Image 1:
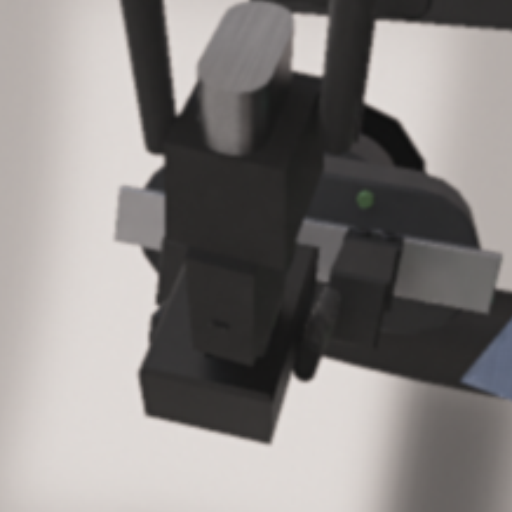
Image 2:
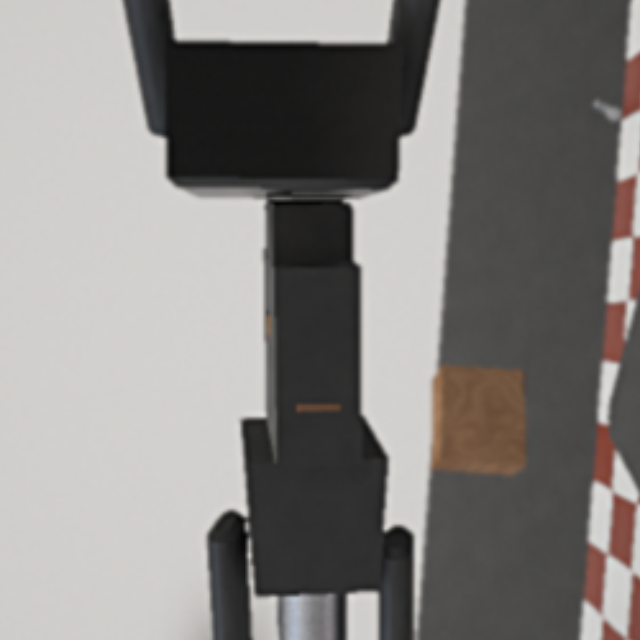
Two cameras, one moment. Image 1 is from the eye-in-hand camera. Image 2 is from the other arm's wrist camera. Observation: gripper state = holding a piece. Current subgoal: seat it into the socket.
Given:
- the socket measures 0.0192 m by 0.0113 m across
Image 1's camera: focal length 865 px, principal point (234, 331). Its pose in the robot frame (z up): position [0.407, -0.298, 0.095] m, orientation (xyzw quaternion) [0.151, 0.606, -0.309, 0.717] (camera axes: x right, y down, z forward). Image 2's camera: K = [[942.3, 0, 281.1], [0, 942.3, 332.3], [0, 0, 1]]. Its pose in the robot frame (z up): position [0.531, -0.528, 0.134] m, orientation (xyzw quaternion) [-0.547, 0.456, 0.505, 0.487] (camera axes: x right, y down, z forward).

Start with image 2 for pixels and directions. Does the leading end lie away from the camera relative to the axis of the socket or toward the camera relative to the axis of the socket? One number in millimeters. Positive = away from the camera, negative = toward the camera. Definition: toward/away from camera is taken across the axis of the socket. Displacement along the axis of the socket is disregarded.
0.0
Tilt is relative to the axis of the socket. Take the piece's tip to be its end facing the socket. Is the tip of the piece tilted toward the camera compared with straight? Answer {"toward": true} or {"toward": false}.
{"toward": true}
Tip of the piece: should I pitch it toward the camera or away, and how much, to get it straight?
Away, 4°
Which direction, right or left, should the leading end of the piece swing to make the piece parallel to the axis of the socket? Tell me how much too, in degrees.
Right, 1°
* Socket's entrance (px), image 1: (246, 324)
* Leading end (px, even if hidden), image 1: (246, 322)
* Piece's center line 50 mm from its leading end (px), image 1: (246, 126)
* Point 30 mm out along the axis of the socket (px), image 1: (245, 211)
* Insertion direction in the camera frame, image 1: [0.01, 0.62, 0.79]
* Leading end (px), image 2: (307, 201)
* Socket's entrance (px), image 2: (307, 196)
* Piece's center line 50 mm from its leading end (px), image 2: (309, 543)
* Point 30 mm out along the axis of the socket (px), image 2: (304, 411)
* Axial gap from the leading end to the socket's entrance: 0.7 mm
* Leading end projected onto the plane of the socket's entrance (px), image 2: (307, 196)
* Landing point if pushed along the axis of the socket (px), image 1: (246, 324)
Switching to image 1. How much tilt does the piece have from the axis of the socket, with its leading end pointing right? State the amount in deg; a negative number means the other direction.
0
